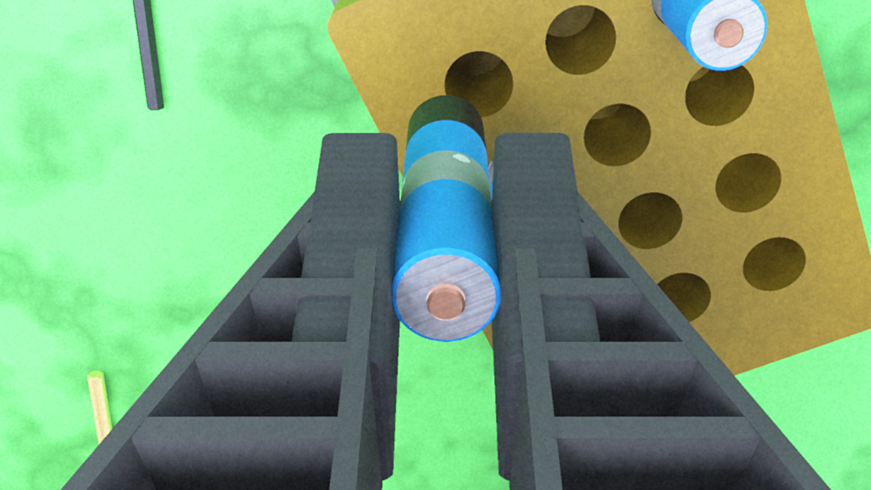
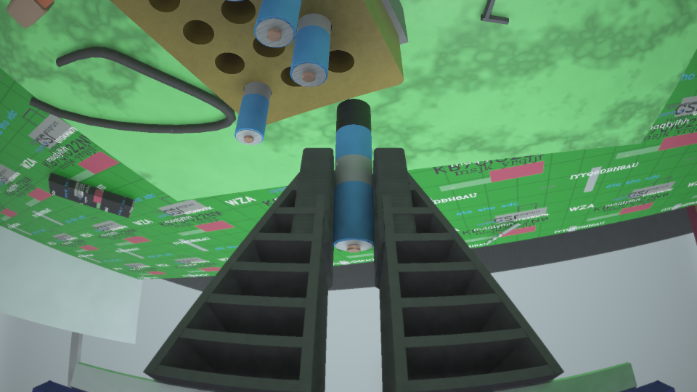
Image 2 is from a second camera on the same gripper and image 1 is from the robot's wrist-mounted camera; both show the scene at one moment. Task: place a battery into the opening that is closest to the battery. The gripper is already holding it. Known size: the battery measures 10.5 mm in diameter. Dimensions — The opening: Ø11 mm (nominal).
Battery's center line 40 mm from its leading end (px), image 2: [353, 231]
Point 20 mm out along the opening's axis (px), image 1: [483, 130]
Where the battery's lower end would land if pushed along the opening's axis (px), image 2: [353, 62]
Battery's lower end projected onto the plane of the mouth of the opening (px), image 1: [445, 83]
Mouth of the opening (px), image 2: [338, 61]
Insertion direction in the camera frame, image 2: [0.00, -0.90, 0.43]
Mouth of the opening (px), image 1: [478, 84]
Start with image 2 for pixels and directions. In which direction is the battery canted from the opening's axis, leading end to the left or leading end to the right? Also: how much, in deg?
0°
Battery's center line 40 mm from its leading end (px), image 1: [445, 277]
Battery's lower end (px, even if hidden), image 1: [445, 130]
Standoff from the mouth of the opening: 20.9 mm
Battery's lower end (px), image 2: [353, 108]
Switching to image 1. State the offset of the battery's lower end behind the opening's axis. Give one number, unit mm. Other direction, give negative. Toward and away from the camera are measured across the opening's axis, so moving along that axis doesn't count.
-0.6
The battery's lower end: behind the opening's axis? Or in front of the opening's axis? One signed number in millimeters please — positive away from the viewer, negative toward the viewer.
-0.6
